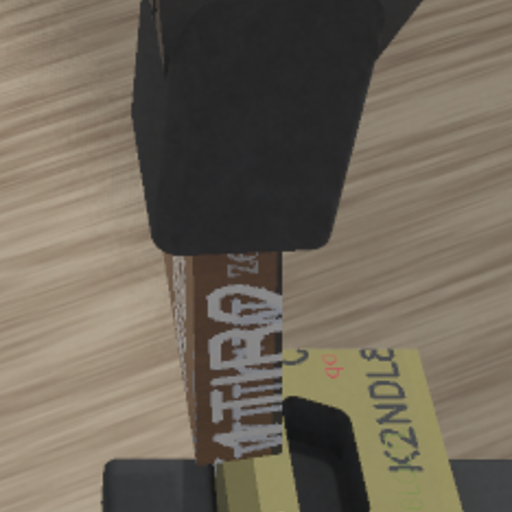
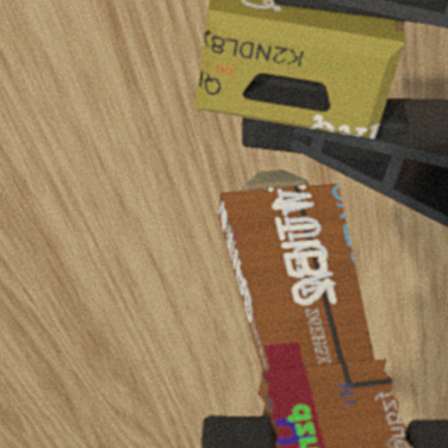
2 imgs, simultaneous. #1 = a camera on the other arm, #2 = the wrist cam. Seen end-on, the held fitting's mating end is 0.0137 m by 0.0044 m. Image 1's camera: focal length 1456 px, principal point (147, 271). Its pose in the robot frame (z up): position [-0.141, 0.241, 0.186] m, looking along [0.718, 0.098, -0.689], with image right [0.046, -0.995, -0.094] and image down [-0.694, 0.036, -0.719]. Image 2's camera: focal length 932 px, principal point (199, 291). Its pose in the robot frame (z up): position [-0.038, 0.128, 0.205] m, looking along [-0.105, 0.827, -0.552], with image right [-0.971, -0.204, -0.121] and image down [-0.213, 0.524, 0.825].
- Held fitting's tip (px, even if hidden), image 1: (219, 376)
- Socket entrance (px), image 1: (325, 462)
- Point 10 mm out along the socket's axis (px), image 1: (343, 382)
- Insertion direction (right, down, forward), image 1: [-0.06, 0.73, 0.68]
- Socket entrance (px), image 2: (288, 91)
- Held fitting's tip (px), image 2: (270, 174)
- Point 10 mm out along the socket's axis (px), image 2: (285, 127)
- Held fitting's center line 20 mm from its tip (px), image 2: (294, 268)
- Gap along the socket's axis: 10.1 mm
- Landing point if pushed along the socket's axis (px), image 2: (274, 137)
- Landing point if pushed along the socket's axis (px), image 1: (208, 457)
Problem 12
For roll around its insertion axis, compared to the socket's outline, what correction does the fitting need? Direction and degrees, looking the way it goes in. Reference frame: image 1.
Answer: Clockwise 4°
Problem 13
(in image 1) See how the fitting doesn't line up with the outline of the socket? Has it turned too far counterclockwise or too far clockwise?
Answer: counterclockwise
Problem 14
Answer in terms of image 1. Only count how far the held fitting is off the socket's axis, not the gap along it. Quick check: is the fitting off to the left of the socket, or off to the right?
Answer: It's off to the left.
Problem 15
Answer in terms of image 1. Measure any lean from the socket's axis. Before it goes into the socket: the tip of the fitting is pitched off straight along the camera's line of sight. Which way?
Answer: Away from the lens
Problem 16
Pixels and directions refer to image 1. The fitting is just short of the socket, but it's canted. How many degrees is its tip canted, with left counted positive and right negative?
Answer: -3°
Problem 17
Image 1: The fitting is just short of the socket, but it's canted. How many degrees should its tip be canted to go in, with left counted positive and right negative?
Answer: +3°
